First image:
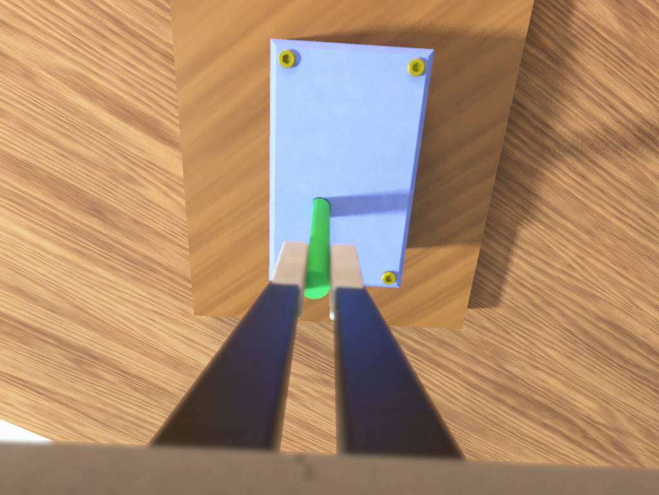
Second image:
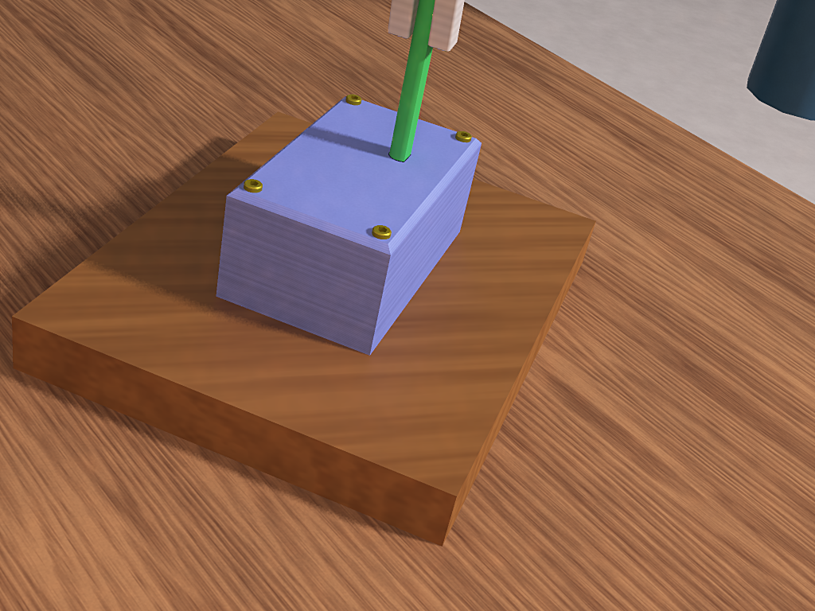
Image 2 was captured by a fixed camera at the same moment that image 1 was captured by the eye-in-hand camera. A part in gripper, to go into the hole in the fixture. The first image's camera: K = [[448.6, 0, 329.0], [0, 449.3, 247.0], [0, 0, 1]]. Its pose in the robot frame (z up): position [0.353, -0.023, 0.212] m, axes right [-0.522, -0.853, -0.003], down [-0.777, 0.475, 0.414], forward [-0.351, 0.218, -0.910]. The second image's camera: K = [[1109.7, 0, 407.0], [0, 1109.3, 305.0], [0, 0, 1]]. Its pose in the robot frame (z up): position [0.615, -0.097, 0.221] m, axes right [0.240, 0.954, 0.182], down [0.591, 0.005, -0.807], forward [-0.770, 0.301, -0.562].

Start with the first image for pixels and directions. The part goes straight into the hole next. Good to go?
Yes. It's lined up and straight, so guide it straight in.
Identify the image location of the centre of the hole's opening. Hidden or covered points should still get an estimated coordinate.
(319, 208)
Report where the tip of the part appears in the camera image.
(319, 208)
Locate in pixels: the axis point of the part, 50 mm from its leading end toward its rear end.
(315, 271)
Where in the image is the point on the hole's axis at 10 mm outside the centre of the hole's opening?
(318, 217)
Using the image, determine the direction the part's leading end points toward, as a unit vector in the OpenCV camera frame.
[0.00, -0.41, 0.91]
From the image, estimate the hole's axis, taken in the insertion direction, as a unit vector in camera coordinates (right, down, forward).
[0.00, -0.41, 0.91]
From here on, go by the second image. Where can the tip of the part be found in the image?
(401, 155)
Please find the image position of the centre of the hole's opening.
(400, 156)
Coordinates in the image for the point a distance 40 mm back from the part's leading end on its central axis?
(424, 39)
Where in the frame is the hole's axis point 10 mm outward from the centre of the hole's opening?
(406, 128)
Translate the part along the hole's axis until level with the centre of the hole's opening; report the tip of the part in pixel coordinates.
(401, 155)
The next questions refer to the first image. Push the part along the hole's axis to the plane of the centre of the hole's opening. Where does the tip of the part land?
(319, 208)
